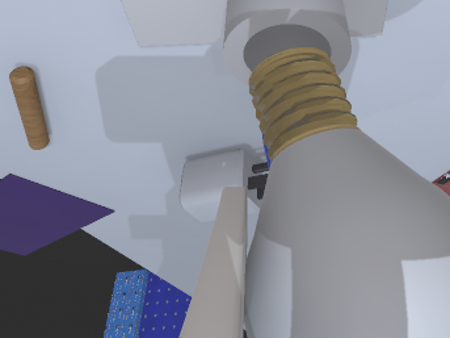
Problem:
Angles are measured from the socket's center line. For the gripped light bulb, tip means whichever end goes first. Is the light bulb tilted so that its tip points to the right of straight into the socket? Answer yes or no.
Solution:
no

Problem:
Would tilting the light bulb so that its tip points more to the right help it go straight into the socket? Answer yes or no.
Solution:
yes

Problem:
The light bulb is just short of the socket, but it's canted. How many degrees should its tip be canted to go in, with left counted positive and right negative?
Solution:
-15°

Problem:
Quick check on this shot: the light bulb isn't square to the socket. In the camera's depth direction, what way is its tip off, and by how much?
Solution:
Toward the camera, 7°
